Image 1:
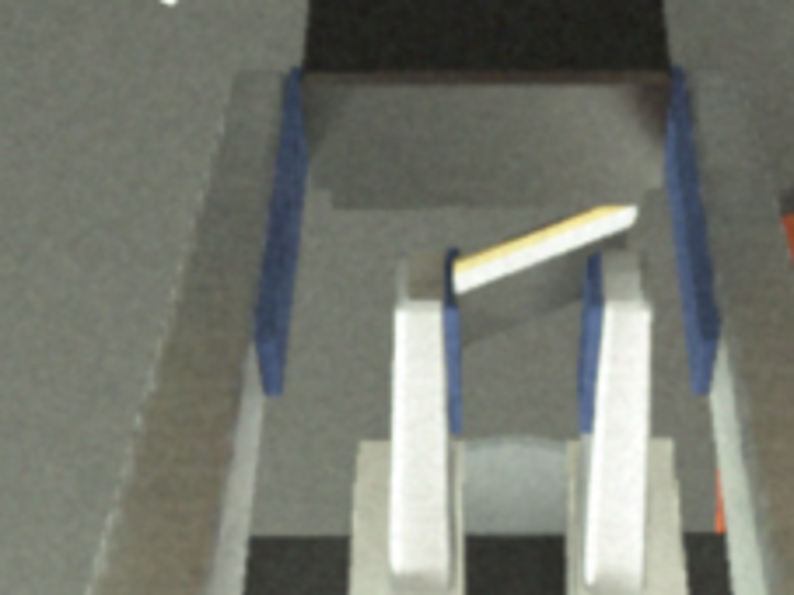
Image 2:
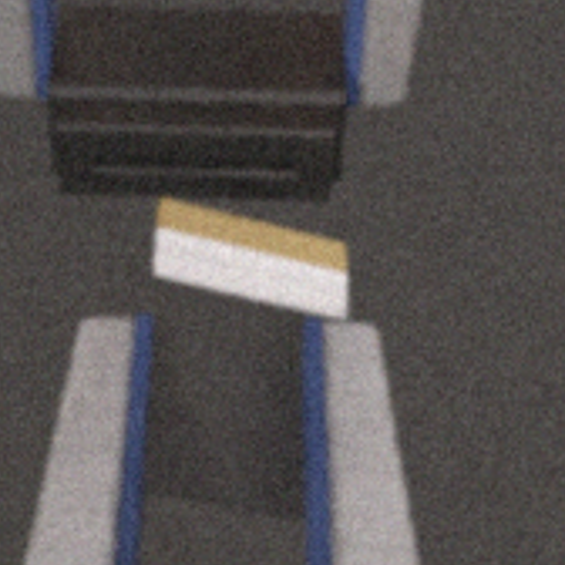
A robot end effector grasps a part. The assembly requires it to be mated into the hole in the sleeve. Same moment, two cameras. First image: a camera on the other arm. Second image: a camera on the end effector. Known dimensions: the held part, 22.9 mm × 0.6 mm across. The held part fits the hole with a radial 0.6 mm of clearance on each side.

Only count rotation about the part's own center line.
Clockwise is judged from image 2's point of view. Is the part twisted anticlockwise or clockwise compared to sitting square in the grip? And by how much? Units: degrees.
22° clockwise
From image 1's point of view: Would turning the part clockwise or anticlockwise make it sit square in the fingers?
clockwise
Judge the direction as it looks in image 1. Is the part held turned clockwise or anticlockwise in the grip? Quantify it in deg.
22° anticlockwise
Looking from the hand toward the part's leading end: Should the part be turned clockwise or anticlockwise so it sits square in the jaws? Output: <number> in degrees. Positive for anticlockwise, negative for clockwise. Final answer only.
22
